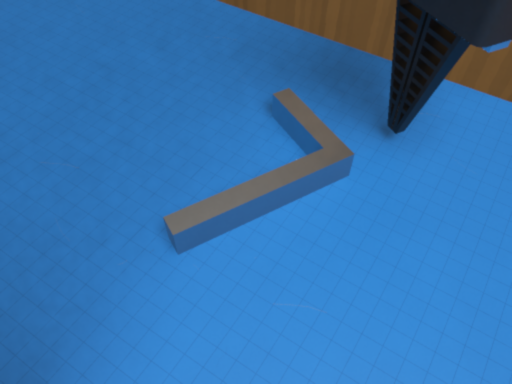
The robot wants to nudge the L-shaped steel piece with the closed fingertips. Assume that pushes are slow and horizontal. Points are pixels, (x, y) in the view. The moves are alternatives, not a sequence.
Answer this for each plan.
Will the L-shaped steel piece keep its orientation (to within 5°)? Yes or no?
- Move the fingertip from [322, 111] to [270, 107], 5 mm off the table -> No
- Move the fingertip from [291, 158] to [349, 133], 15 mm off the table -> Yes
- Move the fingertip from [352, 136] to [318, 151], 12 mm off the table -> Yes
